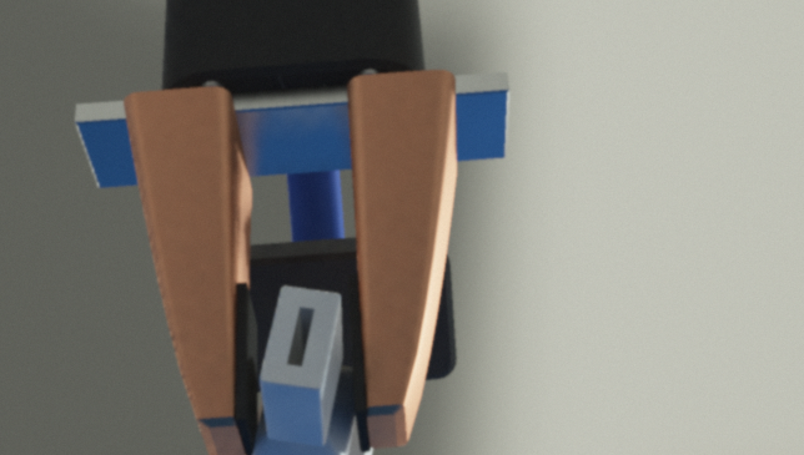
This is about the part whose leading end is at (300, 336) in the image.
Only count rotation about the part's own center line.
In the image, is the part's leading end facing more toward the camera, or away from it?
Toward

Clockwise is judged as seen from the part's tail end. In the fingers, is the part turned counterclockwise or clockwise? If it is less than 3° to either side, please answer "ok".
Counterclockwise

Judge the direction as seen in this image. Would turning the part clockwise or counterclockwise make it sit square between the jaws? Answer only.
Counterclockwise

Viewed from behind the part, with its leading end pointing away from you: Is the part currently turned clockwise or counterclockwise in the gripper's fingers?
Counterclockwise
